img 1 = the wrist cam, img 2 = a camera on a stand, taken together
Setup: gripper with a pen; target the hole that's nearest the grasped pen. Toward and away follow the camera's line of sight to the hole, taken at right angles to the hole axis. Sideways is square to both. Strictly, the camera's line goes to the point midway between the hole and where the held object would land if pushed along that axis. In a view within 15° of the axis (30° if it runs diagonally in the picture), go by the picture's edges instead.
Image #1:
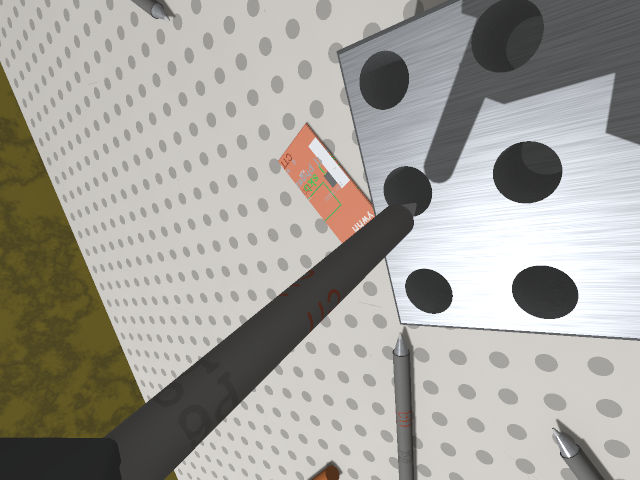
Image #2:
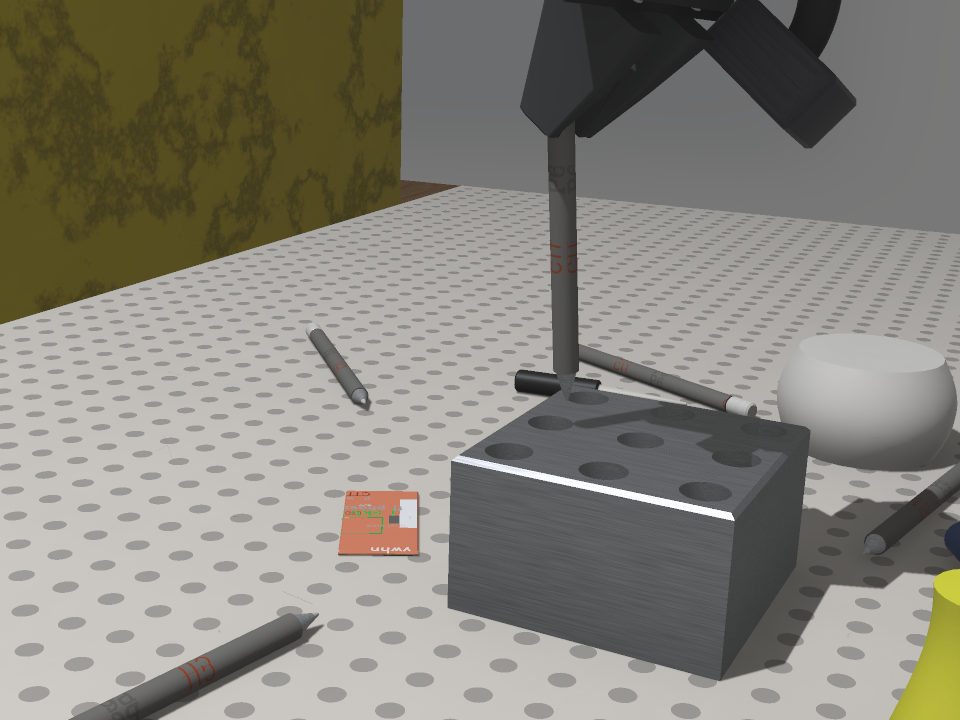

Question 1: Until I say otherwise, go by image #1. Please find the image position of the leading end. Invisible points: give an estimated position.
(415, 204)
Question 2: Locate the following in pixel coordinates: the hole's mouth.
(406, 192)
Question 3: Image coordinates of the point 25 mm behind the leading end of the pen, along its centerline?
(376, 239)
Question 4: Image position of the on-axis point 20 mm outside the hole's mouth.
(378, 207)
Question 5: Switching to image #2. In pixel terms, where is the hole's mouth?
(550, 423)
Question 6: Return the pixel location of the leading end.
(566, 400)
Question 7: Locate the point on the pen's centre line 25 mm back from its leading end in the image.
(565, 336)
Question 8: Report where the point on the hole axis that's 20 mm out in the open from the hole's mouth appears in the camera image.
(553, 371)
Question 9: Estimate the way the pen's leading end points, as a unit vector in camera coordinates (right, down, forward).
[0.04, 0.93, 0.36]
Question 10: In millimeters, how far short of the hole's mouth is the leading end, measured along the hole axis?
10.7 mm
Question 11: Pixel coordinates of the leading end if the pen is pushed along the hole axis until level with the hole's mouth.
(565, 428)
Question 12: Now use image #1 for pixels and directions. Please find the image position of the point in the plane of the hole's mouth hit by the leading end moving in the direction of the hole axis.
(428, 196)
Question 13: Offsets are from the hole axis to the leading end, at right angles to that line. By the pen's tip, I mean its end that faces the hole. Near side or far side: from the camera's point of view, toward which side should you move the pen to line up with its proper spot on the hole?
Far side
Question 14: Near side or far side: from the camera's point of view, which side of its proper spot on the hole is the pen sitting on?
Near side
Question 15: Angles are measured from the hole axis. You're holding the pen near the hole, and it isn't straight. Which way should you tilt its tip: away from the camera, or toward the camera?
away
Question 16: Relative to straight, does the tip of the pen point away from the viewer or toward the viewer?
toward
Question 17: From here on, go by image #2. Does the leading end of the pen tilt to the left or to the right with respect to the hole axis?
Right
